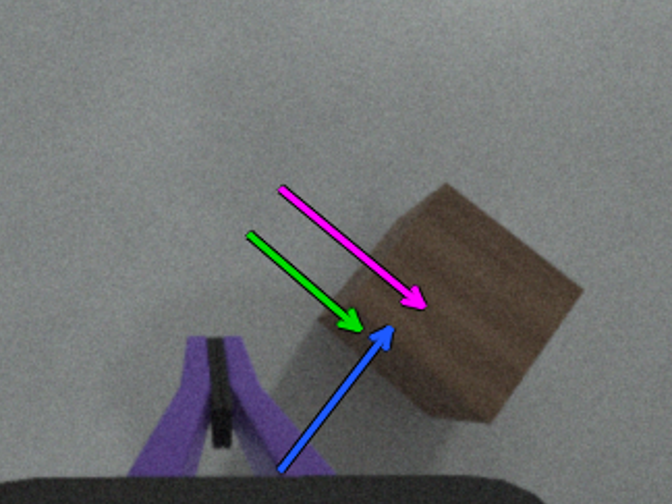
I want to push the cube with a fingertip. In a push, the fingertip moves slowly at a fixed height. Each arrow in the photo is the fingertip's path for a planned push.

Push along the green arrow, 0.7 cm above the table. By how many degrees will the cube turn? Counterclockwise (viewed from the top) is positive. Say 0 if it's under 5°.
47
